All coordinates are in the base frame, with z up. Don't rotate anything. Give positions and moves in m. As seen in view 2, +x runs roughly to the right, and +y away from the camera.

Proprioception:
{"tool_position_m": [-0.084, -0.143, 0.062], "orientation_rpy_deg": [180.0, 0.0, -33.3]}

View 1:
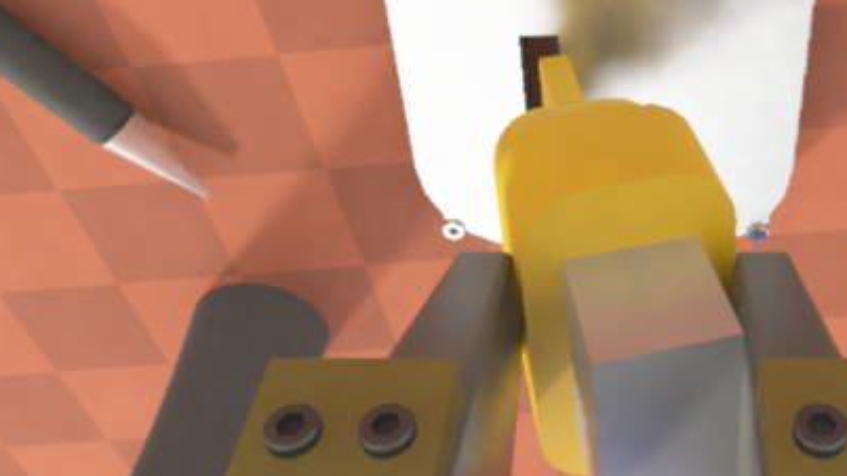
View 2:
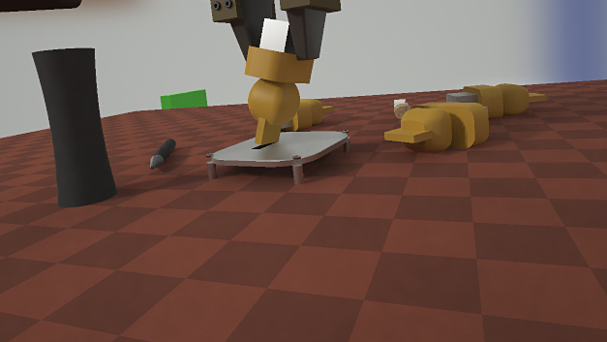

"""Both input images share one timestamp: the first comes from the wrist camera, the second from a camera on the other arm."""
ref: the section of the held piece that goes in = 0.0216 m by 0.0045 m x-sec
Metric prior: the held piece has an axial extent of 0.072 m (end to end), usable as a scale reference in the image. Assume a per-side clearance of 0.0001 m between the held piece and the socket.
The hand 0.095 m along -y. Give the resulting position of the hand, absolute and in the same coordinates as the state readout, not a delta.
[-0.084, -0.238, 0.062]
